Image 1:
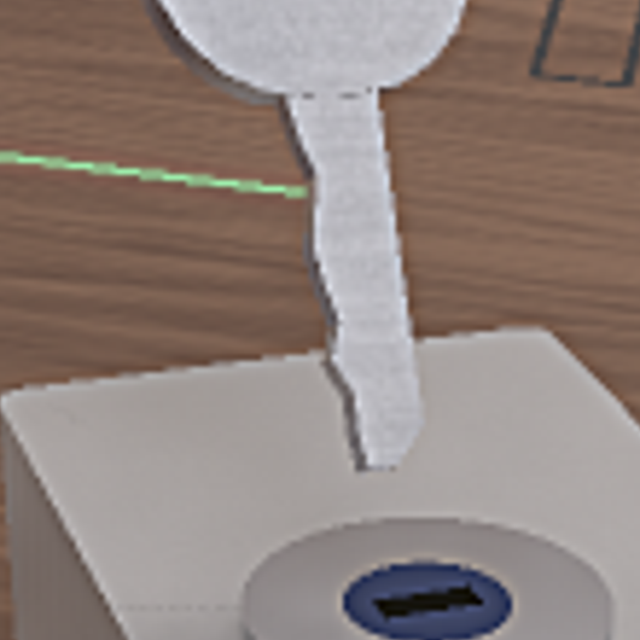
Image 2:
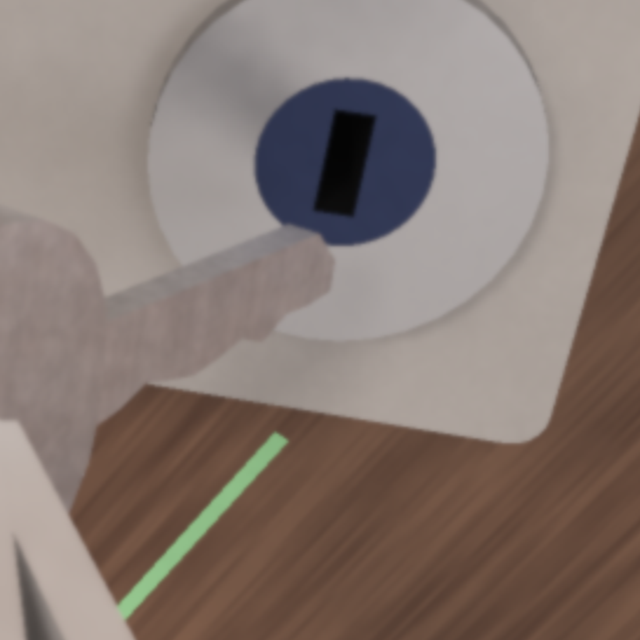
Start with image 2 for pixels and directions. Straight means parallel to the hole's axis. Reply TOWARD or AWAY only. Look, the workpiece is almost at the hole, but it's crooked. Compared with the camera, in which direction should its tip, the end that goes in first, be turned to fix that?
TOWARD

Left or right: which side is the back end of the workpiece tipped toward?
Left

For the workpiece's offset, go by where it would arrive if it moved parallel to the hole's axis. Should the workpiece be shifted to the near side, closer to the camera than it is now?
Yes

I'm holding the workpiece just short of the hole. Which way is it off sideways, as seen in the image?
Left.

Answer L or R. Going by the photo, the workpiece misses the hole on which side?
L

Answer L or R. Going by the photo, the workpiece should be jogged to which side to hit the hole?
R

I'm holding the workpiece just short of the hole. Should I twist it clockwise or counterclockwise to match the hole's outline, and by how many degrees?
Clockwise, 4 degrees.
